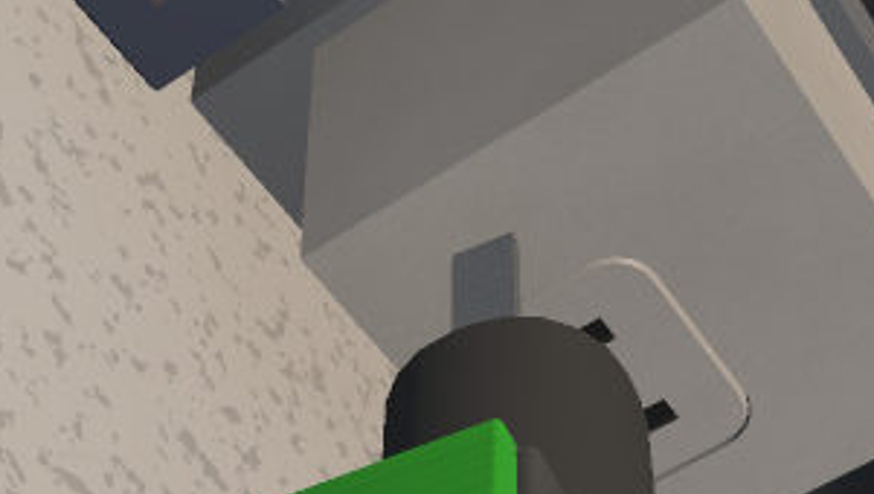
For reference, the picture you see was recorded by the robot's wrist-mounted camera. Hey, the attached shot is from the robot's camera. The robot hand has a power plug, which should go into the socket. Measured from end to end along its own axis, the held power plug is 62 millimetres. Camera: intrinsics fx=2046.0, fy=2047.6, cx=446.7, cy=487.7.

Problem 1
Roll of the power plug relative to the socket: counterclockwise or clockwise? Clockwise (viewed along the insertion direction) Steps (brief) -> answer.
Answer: Across its tip, its midline runs from (483, 309) to (542, 286)
Matched to the socket, that would run from (485, 312) to (539, 282)
So it's rolled about 9° clockwise
Final answer: Clockwise

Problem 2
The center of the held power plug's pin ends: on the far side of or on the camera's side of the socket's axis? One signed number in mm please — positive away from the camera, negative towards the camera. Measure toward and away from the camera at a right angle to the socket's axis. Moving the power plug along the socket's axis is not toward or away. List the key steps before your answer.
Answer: Tip at (512, 297), socket at (607, 386)
Gap along the axis ≈ 5.6 mm
Pushed straight in, it lands at (510, 265)
Its miss has a component of 130.8 px towards the camera
Scale that way ≈ 7.99 px/mm
Offset = 130.8 / 7.99 = 16.4 mm
Final answer: -16.4
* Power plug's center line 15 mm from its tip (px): (515, 388)
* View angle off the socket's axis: 37°
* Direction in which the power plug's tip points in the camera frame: [0.01, -0.63, 0.78]
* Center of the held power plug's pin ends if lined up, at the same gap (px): (611, 419)
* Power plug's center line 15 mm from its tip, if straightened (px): (519, 391)
